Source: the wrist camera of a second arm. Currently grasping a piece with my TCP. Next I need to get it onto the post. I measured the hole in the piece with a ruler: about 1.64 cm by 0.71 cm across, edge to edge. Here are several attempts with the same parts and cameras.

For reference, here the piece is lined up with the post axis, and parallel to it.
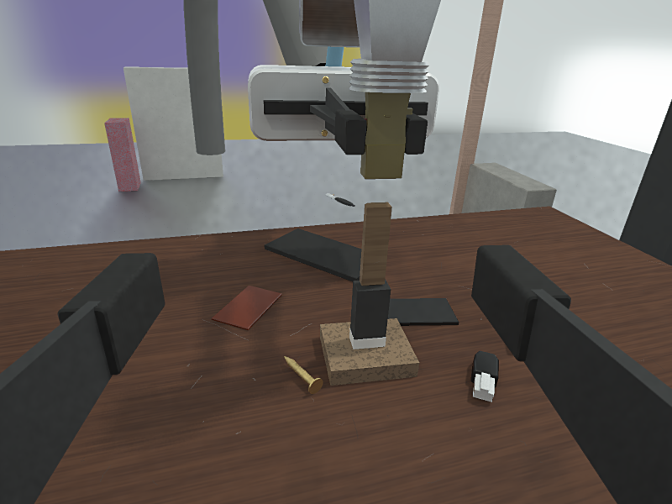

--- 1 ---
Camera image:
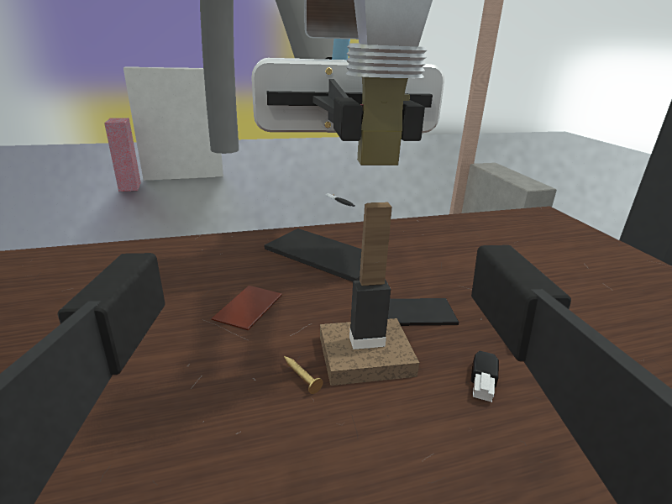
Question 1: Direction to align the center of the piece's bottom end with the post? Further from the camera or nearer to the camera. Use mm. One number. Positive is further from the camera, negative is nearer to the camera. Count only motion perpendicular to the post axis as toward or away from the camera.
-2.4

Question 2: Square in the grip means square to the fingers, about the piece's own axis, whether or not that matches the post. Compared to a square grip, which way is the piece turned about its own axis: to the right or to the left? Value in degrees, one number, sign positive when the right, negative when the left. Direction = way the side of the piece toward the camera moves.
0

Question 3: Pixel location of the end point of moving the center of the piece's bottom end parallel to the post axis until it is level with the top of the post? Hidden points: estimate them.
[374, 201]

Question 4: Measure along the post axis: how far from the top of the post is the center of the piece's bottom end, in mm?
23.4 mm

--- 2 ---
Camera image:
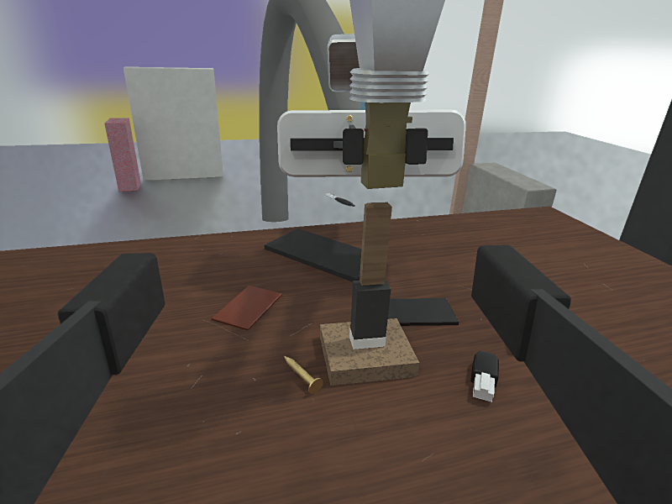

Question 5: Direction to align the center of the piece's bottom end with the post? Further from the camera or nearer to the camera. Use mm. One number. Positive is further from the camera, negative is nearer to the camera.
3.1

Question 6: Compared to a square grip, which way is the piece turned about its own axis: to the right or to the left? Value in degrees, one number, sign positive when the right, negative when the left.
16

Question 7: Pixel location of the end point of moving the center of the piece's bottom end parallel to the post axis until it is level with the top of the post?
[379, 205]

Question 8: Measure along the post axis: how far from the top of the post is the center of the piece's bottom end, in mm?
12.4 mm

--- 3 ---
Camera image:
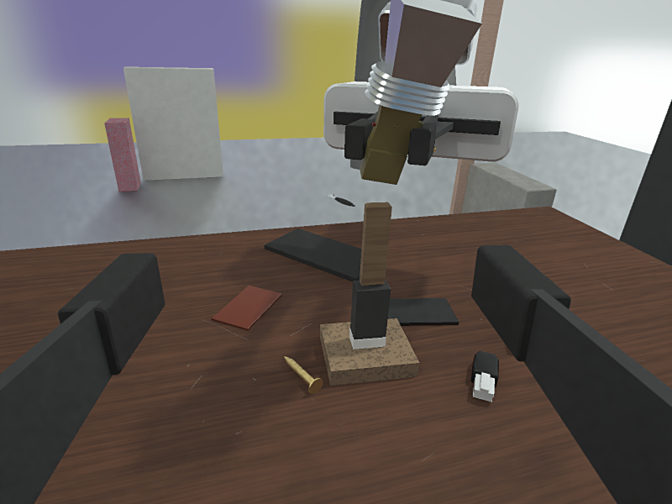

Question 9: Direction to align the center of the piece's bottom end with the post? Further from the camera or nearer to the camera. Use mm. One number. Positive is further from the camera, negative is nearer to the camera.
-6.5

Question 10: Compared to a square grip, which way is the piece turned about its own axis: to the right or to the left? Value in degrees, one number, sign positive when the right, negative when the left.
21

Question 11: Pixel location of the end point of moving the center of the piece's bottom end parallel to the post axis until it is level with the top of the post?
[376, 199]

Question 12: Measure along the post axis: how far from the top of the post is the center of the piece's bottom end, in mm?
14.1 mm

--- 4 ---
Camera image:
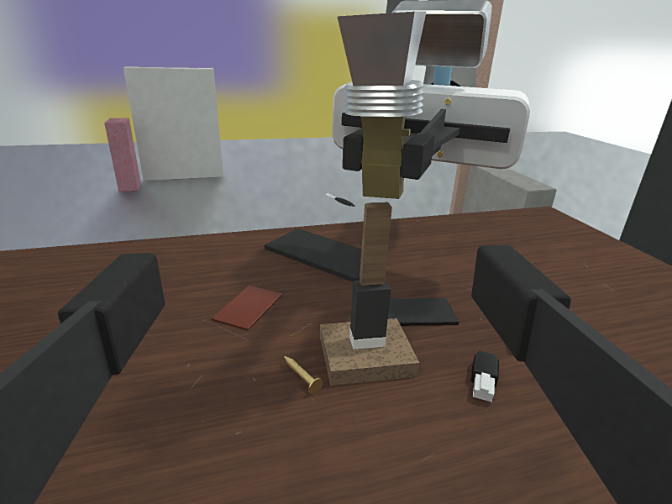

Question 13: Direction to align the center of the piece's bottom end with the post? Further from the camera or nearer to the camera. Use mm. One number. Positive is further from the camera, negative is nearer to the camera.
1.4

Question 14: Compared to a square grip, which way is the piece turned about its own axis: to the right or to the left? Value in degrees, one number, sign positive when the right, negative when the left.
2

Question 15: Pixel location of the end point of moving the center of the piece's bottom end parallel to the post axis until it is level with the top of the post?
[382, 204]

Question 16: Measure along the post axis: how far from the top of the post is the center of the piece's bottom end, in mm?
6.4 mm

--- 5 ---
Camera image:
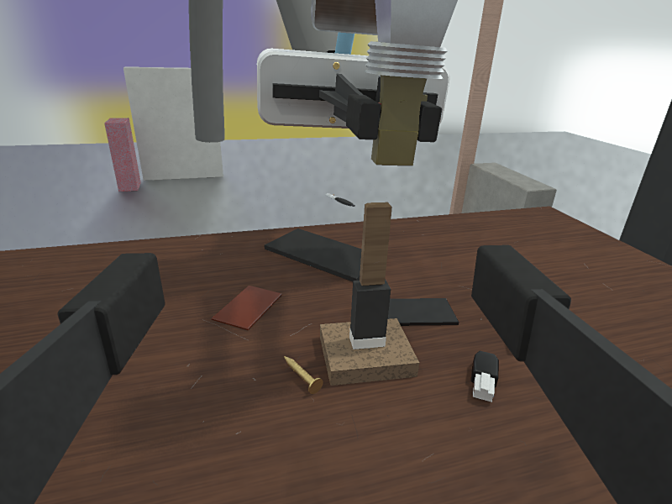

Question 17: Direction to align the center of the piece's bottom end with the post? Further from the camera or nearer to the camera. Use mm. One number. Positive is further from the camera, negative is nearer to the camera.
-2.0

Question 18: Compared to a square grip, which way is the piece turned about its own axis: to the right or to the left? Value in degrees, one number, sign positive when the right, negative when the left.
0

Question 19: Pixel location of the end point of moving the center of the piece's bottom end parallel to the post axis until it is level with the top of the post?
[387, 202]

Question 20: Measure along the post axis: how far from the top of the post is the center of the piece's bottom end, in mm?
24.0 mm

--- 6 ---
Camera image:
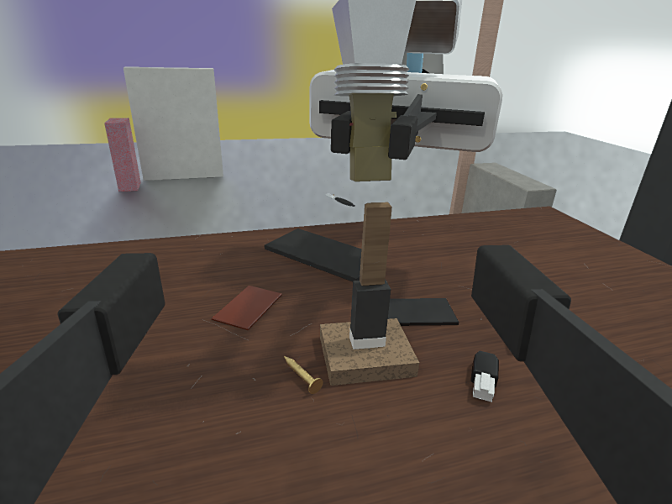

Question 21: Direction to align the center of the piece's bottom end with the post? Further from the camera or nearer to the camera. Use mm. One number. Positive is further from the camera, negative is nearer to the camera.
-0.4

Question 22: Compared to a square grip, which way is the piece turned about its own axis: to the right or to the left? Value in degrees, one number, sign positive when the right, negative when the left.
29

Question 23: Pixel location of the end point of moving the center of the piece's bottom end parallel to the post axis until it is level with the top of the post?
[368, 202]

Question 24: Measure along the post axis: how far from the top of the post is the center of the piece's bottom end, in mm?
13.7 mm

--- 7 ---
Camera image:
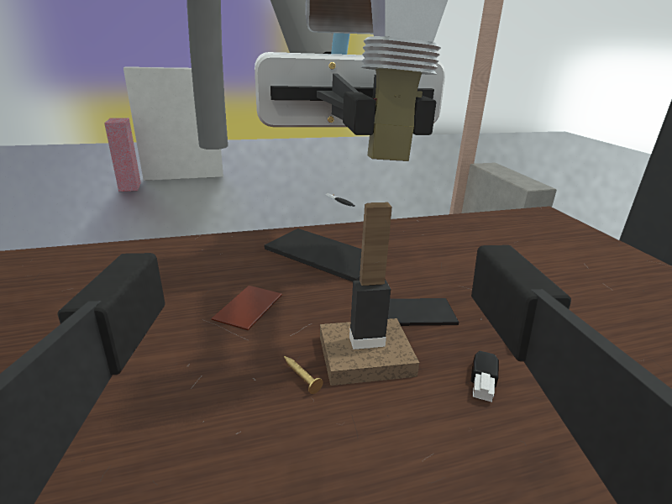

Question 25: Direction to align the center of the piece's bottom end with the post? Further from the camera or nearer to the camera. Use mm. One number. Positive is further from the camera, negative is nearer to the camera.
-4.1

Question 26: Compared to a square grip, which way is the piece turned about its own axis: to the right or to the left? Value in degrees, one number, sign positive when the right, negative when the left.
-1

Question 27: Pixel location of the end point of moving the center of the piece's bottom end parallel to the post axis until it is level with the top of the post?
[383, 201]

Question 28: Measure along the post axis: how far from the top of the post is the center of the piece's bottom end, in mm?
25.6 mm
